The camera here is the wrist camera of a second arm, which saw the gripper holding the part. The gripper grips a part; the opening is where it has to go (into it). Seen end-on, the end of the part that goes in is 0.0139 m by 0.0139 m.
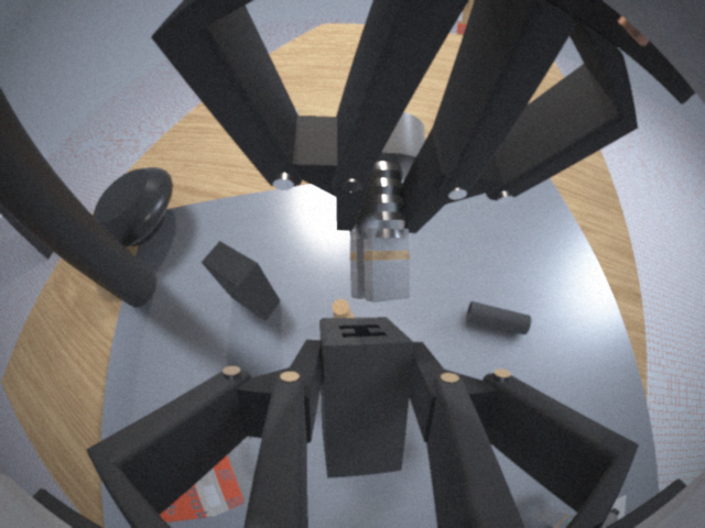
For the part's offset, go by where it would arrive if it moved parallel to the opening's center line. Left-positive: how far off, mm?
-5.7 mm
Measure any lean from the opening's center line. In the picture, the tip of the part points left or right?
right
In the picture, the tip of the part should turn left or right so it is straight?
left
